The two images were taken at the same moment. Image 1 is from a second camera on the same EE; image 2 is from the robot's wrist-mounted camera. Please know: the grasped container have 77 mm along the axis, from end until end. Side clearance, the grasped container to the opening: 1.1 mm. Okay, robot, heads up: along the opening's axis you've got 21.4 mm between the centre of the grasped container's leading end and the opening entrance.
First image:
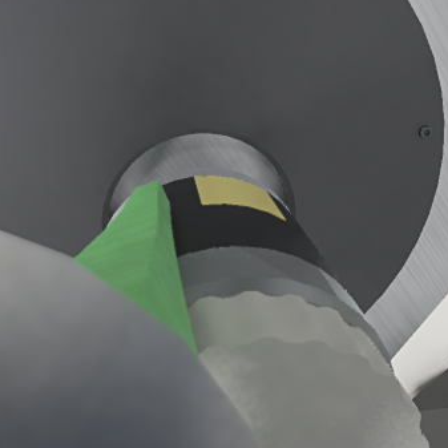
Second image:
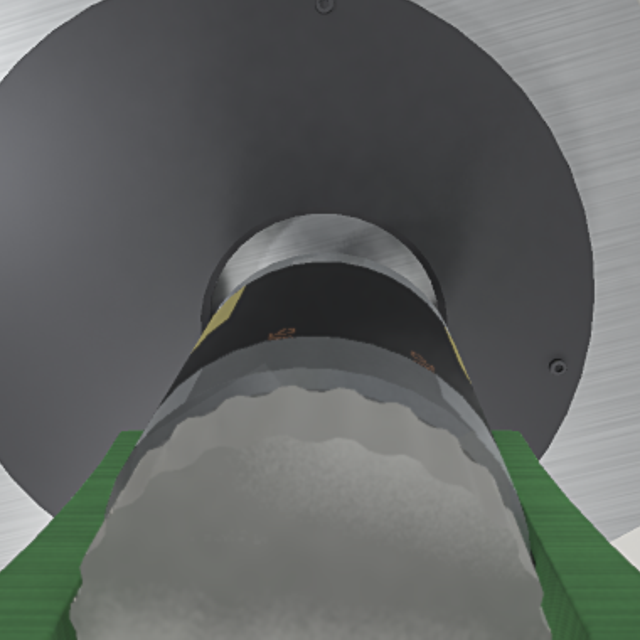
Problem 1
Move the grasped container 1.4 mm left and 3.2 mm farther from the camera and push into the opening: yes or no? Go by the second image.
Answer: No. That move goes the wrong way. Move the grasped container 1.4 mm left and 3.2 mm closer to the camera. Then push it straight in.
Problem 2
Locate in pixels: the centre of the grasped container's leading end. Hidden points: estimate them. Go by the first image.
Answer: (201, 260)
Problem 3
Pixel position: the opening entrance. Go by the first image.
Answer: (201, 223)
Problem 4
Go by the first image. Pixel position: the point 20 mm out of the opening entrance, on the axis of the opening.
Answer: (208, 251)
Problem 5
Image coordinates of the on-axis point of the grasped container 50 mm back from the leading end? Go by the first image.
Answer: (226, 375)
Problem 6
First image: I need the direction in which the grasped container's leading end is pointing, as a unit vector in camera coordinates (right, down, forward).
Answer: [-0.12, -0.27, 0.96]
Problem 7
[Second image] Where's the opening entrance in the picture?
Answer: (323, 328)
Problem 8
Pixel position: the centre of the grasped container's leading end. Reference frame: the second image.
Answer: (327, 373)
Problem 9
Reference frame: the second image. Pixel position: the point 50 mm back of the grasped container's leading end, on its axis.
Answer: (317, 507)
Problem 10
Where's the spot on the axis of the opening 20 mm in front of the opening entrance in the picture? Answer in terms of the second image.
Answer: (322, 358)
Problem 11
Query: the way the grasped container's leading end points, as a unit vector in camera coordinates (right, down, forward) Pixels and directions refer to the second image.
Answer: [0.05, -0.22, 0.98]
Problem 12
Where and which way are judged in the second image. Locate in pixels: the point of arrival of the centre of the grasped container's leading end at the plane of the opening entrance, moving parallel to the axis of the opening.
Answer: (328, 339)
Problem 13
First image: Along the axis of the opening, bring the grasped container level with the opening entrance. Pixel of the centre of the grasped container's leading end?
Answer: (194, 229)
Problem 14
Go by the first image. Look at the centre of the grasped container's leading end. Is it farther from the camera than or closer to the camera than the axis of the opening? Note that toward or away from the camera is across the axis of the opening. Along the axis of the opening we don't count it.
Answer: farther
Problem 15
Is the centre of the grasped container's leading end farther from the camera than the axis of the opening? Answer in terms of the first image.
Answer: yes
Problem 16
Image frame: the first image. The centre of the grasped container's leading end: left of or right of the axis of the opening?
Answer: left
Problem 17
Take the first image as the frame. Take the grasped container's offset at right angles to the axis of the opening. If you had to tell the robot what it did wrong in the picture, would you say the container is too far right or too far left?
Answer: I'd say it's too far left.
